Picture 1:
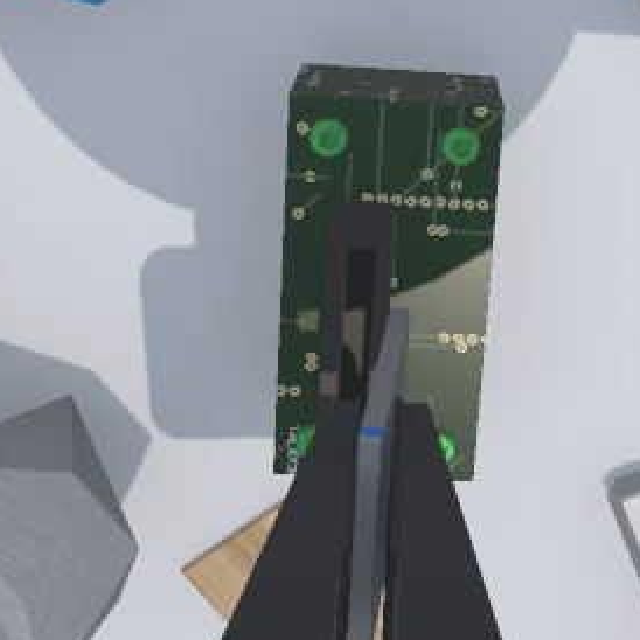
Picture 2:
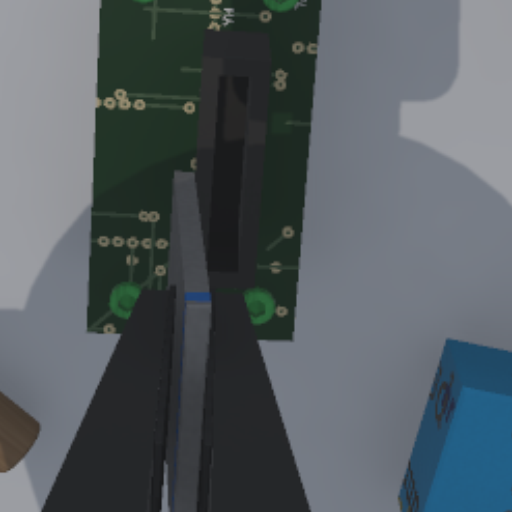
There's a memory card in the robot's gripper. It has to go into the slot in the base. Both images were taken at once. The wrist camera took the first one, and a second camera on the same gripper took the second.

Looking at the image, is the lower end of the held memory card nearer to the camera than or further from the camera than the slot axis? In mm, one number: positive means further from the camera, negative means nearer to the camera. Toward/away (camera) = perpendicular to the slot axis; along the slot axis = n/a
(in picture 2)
3
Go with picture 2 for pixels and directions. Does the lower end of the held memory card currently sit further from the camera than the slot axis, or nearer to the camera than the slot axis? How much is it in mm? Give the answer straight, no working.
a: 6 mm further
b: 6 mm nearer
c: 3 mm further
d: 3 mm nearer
c
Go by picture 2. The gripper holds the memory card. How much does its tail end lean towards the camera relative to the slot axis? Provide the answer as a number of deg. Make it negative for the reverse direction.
0
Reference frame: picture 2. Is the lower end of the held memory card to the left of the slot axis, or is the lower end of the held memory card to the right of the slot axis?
Left
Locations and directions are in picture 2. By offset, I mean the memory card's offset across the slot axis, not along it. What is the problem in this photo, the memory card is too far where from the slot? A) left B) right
A
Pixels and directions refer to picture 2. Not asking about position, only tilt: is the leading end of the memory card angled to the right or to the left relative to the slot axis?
Left
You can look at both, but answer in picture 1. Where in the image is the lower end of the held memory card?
[394, 408]
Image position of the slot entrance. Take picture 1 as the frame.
[354, 343]
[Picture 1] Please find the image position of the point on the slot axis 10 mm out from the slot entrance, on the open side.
[351, 375]
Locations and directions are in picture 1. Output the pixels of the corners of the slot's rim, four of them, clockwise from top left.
[344, 247], [376, 249], [365, 436], [334, 434]
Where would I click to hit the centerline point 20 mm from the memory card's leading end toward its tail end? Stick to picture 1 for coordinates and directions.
[376, 497]
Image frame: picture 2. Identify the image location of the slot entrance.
[228, 176]
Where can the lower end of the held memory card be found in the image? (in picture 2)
[177, 275]
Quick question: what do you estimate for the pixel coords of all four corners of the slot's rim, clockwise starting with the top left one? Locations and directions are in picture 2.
[219, 75], [252, 77], [238, 272], [206, 271]
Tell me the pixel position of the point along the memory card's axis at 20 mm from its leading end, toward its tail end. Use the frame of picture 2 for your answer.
[185, 365]
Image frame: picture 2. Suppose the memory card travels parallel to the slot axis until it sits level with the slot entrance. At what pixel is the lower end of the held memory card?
[184, 194]
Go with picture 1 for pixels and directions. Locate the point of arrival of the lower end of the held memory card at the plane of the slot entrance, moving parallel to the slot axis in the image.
[397, 326]
